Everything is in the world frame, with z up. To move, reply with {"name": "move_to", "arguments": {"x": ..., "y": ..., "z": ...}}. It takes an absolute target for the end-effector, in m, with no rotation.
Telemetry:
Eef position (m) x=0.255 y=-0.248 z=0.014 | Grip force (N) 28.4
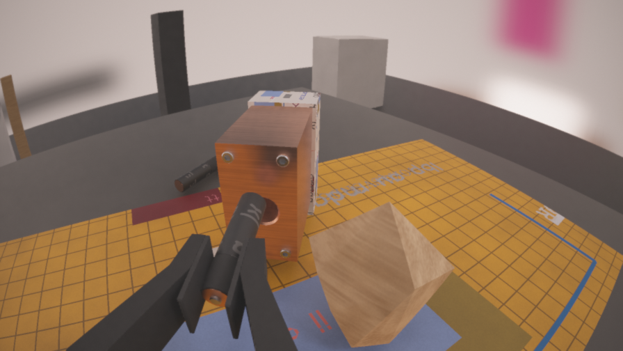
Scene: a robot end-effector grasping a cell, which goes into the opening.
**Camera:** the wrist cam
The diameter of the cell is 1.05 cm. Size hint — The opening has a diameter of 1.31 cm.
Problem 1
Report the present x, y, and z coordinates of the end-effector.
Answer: x=0.255 y=-0.248 z=0.014
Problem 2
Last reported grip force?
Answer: 28.4 N
